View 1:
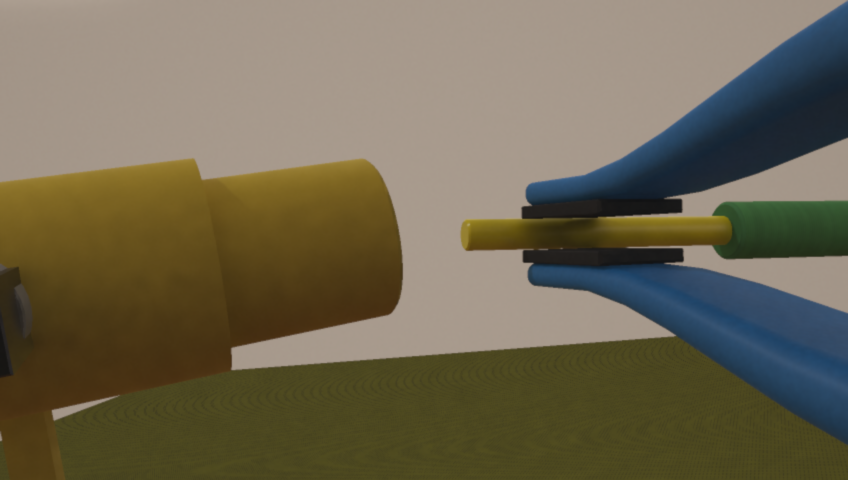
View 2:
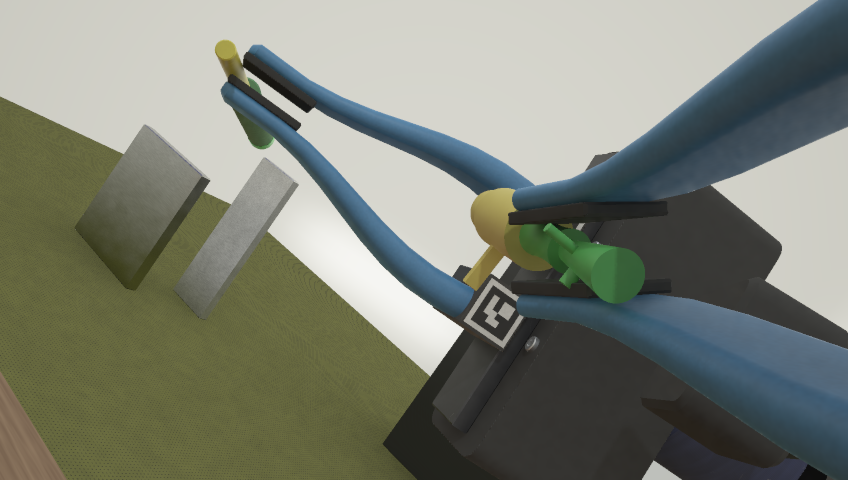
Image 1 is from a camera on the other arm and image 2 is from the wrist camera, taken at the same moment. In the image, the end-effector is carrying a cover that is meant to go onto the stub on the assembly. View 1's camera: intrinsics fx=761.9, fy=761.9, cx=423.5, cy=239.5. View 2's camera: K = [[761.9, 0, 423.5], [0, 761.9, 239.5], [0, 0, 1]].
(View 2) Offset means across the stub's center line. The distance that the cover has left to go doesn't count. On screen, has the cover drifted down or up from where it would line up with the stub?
Down
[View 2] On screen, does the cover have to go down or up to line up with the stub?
Up
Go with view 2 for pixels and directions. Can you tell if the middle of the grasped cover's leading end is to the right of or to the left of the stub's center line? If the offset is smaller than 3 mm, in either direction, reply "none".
right
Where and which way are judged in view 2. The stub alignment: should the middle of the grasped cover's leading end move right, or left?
left
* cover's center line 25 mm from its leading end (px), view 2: (521, 226)
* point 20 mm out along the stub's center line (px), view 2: (215, 26)
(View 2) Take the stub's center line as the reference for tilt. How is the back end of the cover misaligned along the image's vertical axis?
Tilted down
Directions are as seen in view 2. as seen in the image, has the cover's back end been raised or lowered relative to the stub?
it's been lowered.
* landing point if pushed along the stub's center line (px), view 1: (764, 229)
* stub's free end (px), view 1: (464, 235)
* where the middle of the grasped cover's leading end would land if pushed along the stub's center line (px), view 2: (466, 219)
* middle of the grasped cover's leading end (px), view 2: (492, 212)
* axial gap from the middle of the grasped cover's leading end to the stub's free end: 30 mm
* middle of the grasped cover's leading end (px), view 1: (376, 236)
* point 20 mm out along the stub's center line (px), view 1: (350, 237)
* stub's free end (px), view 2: (225, 49)
